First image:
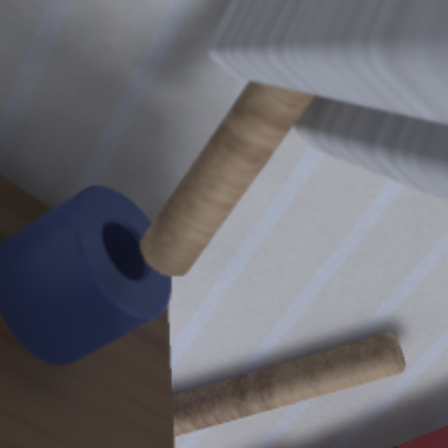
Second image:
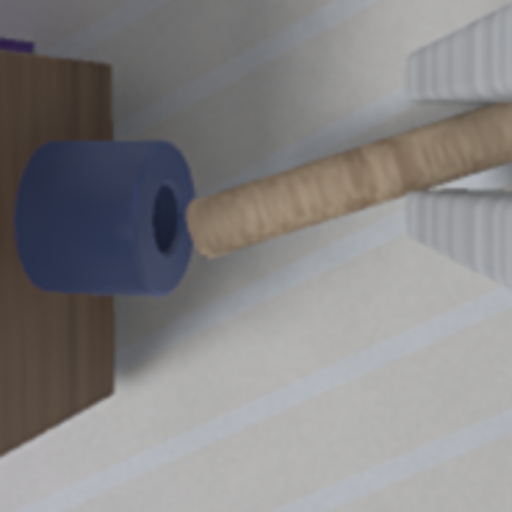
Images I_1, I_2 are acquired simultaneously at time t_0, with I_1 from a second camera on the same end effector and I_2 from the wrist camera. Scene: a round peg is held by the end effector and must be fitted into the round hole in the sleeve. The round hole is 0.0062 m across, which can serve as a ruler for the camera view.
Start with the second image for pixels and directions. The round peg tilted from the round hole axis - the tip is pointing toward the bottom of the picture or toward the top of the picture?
down
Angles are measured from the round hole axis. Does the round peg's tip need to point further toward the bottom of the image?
No
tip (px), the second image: (195, 231)
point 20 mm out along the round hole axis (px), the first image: (291, 150)
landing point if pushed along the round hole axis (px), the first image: (132, 276)
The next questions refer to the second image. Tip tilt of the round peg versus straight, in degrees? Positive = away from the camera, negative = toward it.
-10°
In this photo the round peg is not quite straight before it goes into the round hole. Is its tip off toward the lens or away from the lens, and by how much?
Toward the lens, 10°
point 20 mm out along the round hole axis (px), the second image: (384, 222)
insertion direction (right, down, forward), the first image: [-0.74, 0.51, 0.43]
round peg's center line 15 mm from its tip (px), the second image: (358, 179)
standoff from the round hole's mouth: 4 mm
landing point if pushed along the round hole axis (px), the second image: (155, 230)
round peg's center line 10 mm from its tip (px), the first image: (216, 181)
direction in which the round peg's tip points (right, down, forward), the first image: [-0.48, 0.78, 0.41]
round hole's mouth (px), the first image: (126, 248)
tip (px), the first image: (161, 259)
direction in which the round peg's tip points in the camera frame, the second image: [-0.95, 0.31, 0.07]
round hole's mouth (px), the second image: (168, 218)
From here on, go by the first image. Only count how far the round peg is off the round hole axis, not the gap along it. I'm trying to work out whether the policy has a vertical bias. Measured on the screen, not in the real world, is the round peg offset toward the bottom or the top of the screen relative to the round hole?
Bottom
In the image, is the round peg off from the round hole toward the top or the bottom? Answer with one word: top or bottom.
bottom
